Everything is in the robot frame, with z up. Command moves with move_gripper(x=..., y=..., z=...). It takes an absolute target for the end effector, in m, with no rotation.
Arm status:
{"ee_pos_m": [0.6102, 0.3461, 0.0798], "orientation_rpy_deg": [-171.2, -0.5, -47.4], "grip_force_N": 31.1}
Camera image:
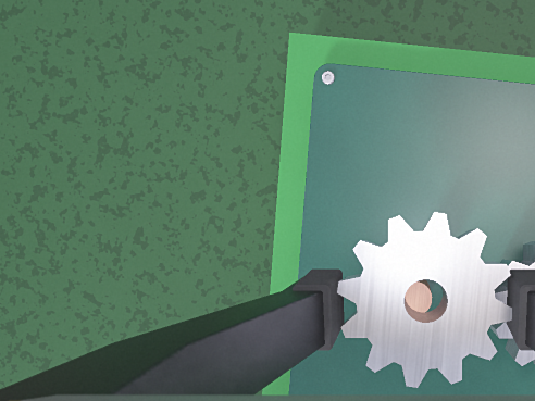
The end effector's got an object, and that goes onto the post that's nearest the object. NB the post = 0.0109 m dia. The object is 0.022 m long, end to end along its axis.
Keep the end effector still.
move_gripper(x=0.6102, y=0.3461, z=0.0798)
